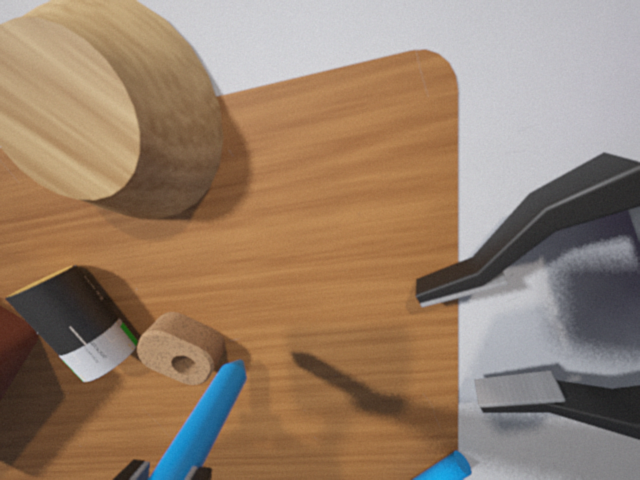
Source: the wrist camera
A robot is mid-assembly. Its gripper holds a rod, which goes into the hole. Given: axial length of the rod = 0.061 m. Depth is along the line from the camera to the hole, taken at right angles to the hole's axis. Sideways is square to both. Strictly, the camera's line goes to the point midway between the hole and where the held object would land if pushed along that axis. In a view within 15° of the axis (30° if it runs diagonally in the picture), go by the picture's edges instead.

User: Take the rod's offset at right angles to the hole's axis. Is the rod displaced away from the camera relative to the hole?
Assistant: No
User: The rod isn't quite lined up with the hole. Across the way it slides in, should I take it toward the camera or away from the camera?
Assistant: away
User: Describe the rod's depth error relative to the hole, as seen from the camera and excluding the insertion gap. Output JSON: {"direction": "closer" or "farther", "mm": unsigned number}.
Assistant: {"direction": "closer", "mm": 24.4}
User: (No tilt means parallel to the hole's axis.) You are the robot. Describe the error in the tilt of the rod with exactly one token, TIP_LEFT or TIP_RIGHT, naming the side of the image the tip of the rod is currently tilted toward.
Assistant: TIP_RIGHT
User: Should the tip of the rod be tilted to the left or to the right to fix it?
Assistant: The tip should be tilted to the left.
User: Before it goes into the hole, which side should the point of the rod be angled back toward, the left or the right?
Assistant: It should be angled back toward the left.
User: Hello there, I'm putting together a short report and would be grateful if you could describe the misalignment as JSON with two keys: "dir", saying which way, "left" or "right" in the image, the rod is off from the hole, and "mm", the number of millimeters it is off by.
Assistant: {"dir": "right", "mm": 22.4}
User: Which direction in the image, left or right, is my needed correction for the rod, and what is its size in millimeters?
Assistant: Left, 22.4 mm
